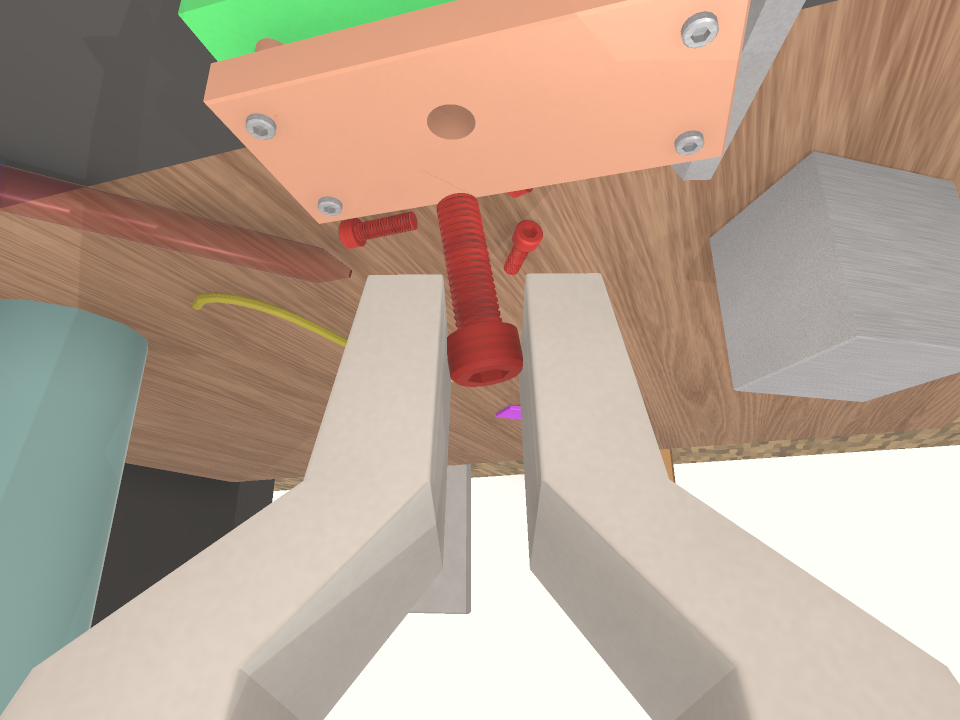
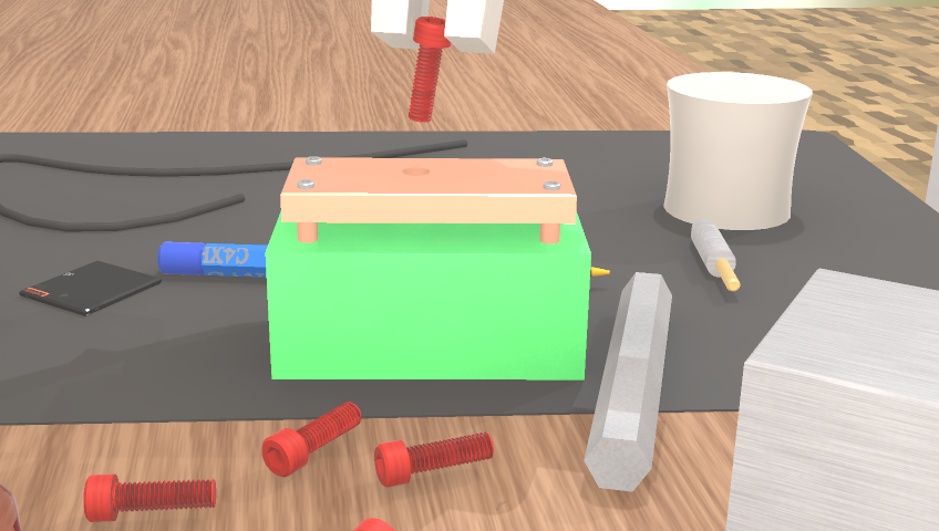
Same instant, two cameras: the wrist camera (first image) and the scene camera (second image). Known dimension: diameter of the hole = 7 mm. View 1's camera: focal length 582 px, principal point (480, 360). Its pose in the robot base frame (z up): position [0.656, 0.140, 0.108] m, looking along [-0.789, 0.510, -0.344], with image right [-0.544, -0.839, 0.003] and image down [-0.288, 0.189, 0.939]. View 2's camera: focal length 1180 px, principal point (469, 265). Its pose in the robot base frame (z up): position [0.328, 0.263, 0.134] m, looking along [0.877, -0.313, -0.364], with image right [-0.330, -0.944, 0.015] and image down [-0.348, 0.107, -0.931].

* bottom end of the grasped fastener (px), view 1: (457, 205)
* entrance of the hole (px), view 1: (451, 122)
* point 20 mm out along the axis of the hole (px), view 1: (449, 243)
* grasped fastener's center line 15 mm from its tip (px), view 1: (475, 304)
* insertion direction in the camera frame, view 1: [0.00, -0.94, 0.34]
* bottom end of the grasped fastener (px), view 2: (419, 118)
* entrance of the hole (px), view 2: (416, 171)
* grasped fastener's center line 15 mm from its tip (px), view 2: (428, 60)
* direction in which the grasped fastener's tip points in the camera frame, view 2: [-0.17, 0.89, 0.42]
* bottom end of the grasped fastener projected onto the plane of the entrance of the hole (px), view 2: (419, 172)
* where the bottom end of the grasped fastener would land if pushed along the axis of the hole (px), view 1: (458, 123)

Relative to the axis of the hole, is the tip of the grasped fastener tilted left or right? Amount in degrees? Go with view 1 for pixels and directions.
10° left

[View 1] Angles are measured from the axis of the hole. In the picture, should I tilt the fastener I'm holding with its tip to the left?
No

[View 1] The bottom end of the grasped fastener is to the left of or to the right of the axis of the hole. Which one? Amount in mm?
1.0 mm right

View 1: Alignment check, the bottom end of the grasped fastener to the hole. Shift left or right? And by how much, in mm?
1.0 mm left

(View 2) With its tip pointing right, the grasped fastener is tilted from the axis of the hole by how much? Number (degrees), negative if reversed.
-9

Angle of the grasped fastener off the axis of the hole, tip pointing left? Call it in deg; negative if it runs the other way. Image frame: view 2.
9
